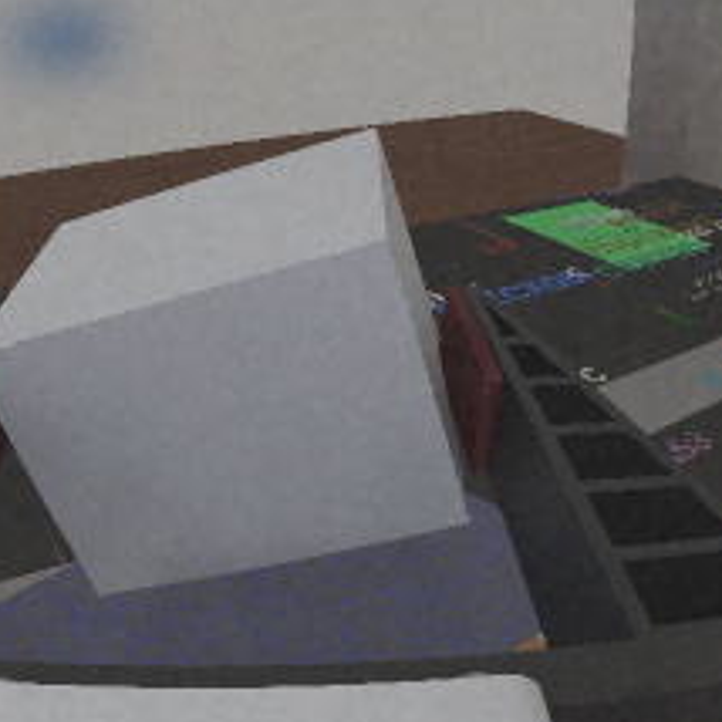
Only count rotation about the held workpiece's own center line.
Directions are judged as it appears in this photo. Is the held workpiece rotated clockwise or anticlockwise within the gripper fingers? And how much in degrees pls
anticlockwise, 20 deg

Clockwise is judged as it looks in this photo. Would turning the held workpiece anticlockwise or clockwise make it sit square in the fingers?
clockwise

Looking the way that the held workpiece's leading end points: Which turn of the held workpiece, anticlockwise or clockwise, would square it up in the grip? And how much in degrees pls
clockwise, 20 deg
